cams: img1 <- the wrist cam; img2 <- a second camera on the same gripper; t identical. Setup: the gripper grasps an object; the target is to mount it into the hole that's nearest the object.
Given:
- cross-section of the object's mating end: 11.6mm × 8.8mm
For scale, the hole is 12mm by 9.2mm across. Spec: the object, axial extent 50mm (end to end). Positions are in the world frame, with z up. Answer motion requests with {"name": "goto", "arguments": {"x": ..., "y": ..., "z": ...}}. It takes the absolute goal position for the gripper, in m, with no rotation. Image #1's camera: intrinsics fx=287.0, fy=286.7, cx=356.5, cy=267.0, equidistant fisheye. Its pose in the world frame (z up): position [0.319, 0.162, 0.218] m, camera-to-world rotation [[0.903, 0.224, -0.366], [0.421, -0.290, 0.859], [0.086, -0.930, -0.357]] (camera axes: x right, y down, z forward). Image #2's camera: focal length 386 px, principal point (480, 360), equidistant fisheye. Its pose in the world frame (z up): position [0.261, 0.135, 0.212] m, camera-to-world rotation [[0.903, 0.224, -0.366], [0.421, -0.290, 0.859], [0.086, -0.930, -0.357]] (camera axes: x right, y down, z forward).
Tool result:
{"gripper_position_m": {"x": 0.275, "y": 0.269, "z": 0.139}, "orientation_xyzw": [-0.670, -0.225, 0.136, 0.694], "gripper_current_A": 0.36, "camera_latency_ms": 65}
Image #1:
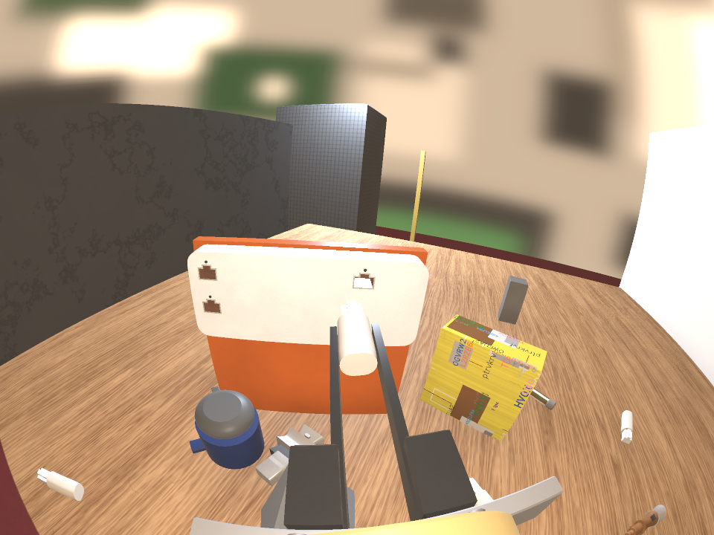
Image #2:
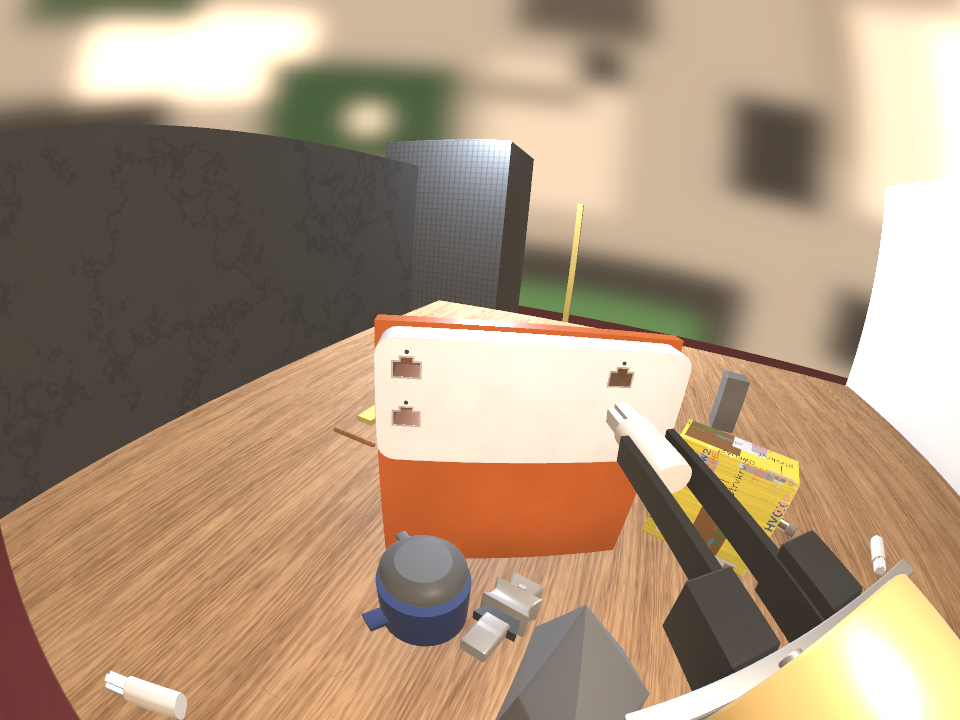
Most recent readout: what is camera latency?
65 ms

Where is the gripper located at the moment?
{"x": 0.275, "y": 0.269, "z": 0.139}

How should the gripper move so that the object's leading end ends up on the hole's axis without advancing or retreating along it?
{"name": "goto", "arguments": {"x": 0.282, "y": 0.273, "z": 0.146}}
